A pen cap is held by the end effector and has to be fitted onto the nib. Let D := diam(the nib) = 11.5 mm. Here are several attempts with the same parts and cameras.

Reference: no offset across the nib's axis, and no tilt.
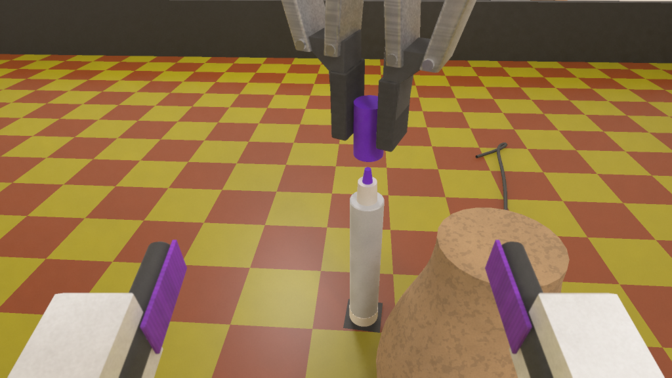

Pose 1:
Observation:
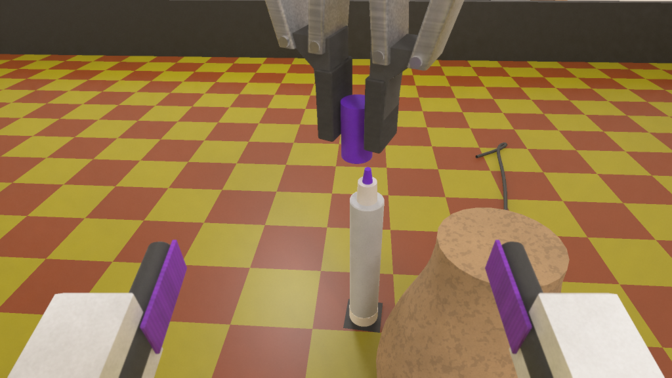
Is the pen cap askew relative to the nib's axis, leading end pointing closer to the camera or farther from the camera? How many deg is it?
0°
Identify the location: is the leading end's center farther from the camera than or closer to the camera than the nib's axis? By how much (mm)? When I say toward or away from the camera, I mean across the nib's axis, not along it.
Closer, 7.9 mm
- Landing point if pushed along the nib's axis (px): (356, 177)
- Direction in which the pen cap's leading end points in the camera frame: [0.02, 0.80, 0.60]
